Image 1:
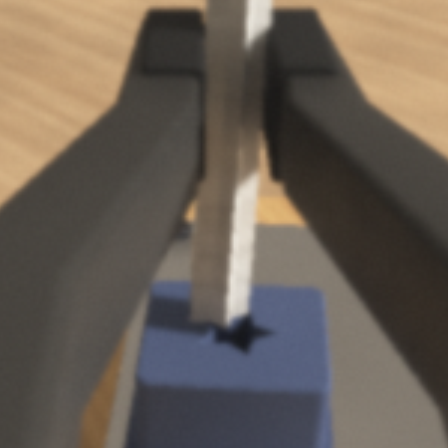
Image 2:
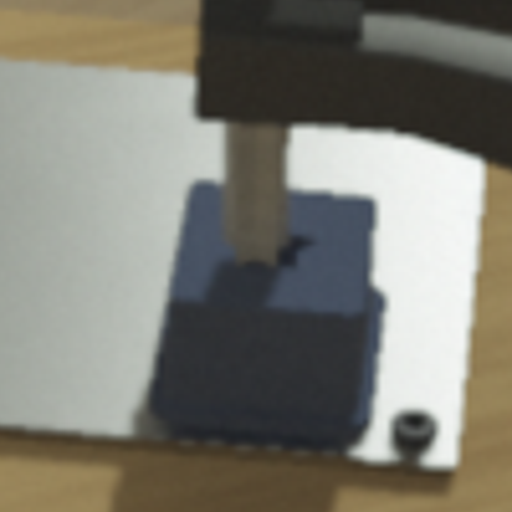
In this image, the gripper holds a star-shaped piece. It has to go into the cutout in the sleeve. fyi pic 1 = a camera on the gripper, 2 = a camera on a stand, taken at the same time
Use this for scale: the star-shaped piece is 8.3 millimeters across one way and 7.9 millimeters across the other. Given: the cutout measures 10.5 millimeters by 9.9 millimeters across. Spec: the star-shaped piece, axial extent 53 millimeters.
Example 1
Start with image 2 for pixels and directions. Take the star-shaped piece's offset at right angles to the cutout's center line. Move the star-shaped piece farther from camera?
Yes
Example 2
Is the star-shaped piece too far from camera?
No
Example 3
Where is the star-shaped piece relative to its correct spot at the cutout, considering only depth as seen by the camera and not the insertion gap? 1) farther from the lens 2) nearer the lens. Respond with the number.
2
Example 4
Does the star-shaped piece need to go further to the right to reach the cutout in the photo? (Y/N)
Y
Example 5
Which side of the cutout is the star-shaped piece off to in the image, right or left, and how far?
Left, 2.3 mm
